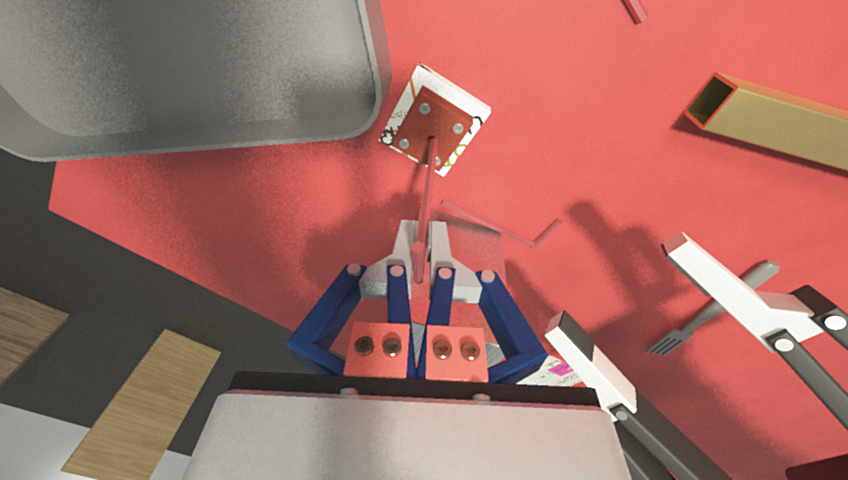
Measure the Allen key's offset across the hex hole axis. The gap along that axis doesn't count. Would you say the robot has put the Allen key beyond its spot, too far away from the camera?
No
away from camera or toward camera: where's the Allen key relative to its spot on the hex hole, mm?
toward camera, 3.0 mm
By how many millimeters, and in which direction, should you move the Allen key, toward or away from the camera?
3.0 mm away from the camera
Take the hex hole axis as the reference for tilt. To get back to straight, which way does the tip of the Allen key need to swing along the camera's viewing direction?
Away from the camera
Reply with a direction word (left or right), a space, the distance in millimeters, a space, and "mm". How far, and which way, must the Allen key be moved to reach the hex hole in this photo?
left 1.7 mm
